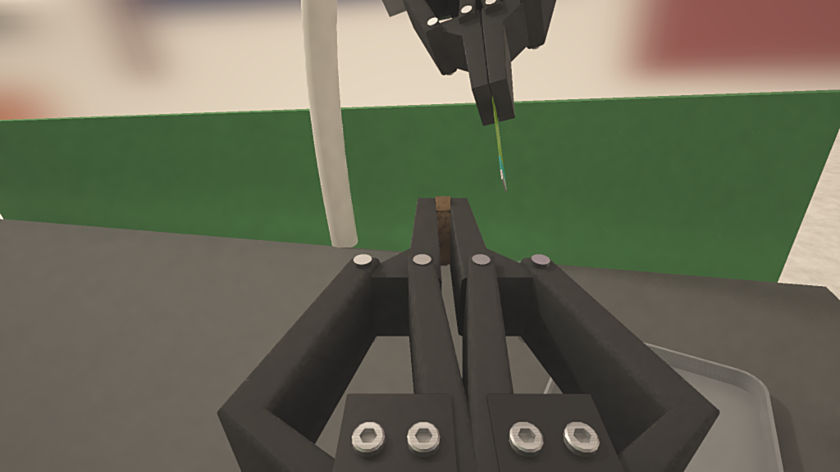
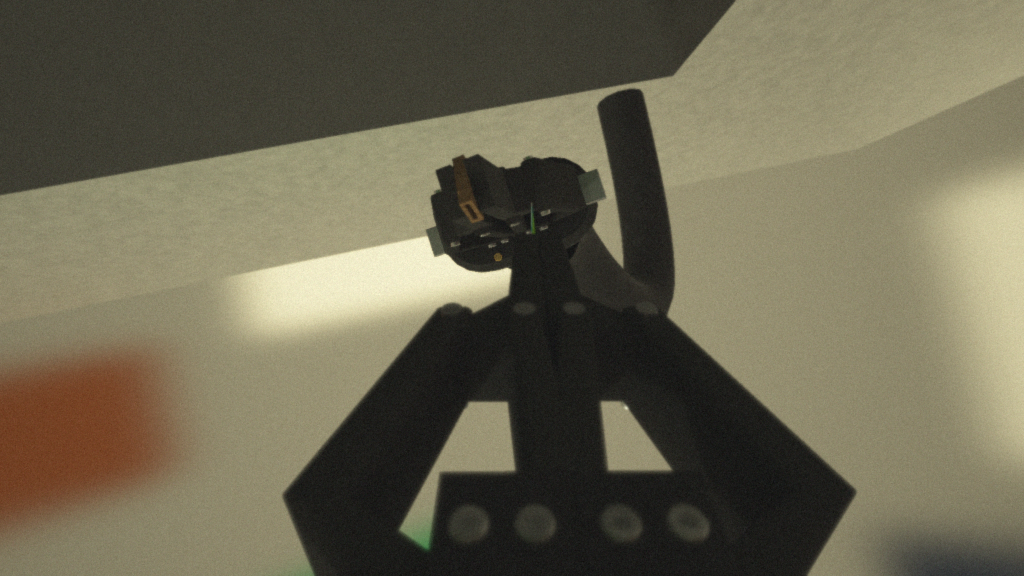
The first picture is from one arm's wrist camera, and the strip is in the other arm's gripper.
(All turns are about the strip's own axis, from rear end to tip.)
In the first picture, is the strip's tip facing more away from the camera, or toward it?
Toward
